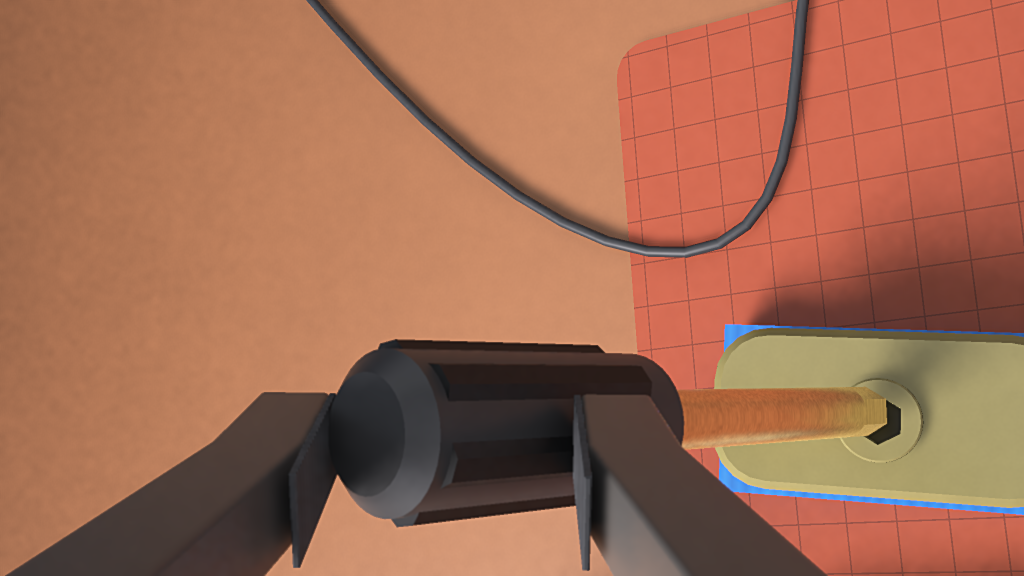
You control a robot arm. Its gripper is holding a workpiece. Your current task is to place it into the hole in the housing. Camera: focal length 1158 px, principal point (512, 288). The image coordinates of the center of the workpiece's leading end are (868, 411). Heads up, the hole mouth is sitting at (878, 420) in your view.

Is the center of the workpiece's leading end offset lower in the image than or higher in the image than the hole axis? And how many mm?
higher, 1.8 mm
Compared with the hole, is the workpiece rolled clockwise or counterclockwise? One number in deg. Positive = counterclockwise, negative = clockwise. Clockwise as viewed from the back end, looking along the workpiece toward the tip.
3.4
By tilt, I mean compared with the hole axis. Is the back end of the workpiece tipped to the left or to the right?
left
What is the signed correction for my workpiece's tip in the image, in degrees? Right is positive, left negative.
-24.6°
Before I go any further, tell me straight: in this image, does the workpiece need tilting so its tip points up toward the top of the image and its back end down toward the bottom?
No
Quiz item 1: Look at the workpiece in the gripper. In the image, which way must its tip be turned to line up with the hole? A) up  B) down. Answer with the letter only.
B
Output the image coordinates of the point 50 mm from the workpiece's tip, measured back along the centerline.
(728, 417)
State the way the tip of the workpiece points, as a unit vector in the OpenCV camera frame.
[0.70, 0.05, 0.71]
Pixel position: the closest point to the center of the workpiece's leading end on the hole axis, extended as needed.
(876, 419)
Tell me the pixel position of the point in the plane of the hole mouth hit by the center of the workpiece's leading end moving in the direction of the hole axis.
(869, 411)
